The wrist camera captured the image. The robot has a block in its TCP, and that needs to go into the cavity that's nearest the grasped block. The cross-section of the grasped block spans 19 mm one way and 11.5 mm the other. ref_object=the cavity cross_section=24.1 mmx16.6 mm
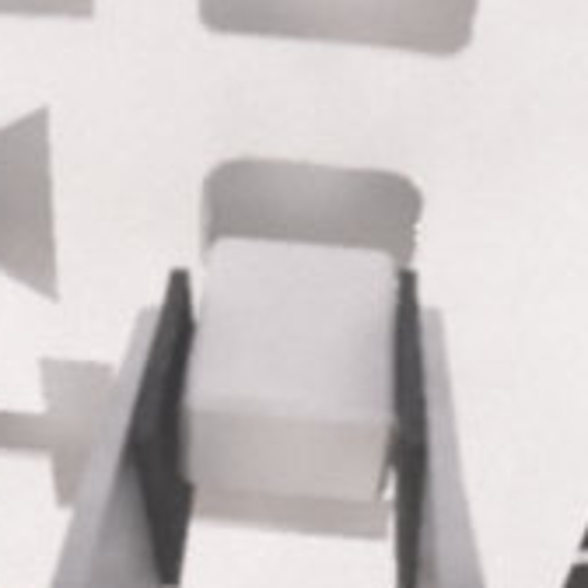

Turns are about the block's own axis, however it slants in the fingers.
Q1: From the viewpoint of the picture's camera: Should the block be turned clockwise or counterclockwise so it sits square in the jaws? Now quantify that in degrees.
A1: 6° counterclockwise
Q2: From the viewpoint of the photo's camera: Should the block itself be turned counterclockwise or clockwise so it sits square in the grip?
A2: counterclockwise
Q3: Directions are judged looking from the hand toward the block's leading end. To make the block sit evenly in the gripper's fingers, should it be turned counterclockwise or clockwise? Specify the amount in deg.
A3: 6° counterclockwise
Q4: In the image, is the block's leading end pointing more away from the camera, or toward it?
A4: away
